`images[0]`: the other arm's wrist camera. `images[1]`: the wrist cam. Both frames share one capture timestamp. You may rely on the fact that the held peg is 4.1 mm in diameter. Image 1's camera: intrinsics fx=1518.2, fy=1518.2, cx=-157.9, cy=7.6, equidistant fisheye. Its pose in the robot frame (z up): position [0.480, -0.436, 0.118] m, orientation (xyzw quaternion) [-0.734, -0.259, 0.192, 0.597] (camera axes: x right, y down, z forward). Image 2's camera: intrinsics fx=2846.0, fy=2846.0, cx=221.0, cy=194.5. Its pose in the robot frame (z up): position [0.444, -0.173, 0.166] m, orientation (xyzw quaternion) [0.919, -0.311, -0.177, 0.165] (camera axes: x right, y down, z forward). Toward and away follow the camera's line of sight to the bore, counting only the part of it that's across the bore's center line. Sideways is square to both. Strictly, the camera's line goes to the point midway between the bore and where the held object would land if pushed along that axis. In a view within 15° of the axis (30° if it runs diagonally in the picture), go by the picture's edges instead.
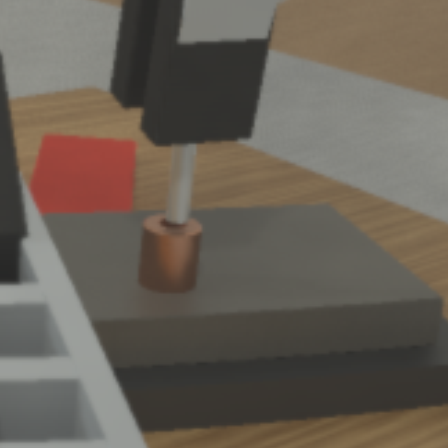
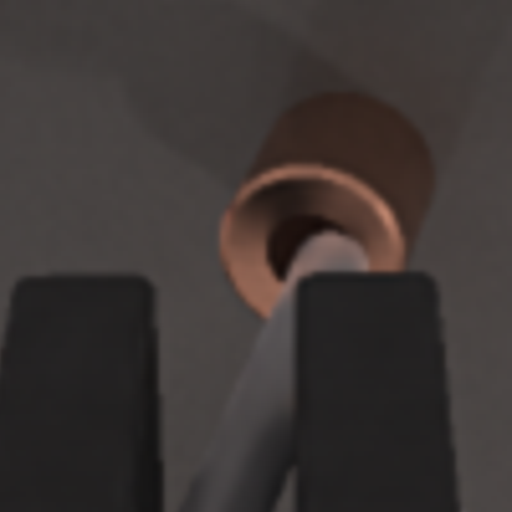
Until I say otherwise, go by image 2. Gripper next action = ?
Shift the held peg 1.4 mm left and 0.6 mm farther from the camera. Then push it straight in.
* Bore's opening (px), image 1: (172, 223)
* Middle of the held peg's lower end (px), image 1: (177, 219)
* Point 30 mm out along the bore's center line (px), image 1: (188, 54)
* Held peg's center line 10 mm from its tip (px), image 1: (182, 163)
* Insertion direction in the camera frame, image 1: [-0.03, 0.98, 0.21]
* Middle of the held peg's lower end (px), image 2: (332, 267)
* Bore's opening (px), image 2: (310, 255)
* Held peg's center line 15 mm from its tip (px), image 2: (275, 398)
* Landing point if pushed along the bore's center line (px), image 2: (337, 256)
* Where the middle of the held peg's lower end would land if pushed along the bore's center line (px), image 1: (176, 226)
